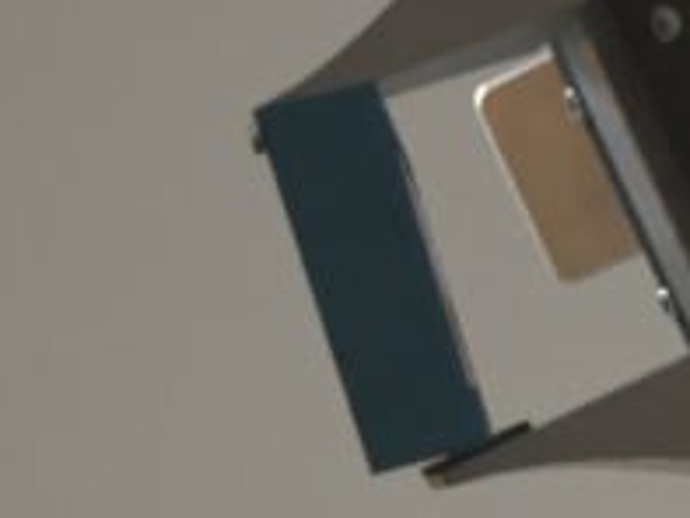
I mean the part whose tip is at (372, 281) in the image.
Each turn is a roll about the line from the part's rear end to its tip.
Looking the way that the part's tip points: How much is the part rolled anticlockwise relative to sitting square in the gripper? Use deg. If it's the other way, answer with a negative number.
10

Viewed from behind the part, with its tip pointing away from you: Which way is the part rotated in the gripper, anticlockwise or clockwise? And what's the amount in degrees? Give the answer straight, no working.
Anticlockwise, 10 degrees

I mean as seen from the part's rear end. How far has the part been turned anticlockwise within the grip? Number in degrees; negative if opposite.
10

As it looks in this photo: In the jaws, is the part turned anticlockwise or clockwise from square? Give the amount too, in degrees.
Clockwise, 10 degrees
